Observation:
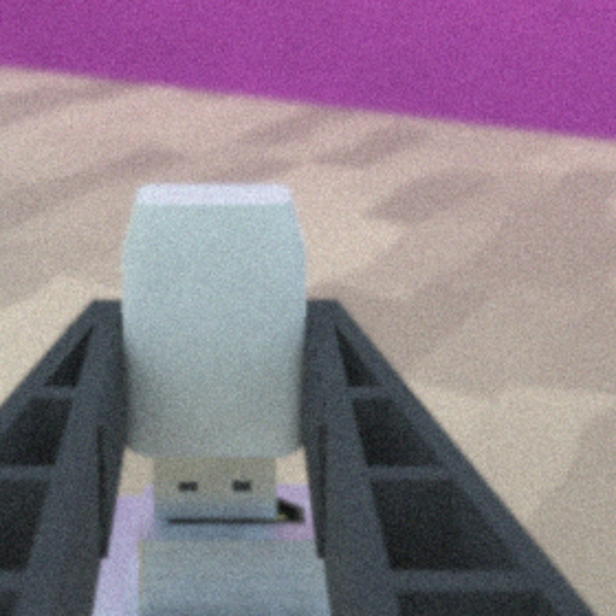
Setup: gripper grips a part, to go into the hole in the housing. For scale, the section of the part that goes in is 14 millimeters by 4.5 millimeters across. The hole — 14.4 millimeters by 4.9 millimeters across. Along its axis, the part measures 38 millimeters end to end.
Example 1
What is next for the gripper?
Shift the part 2.5 mm to the right. Then guide it straight in.
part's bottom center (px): (215, 510)
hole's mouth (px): (236, 511)
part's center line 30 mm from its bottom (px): (214, 266)
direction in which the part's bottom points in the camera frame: [0.00, 0.96, 0.29]

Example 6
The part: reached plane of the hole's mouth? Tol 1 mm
yes
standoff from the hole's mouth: 0.2 mm
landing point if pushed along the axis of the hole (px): (215, 511)
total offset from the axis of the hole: 2.5 mm
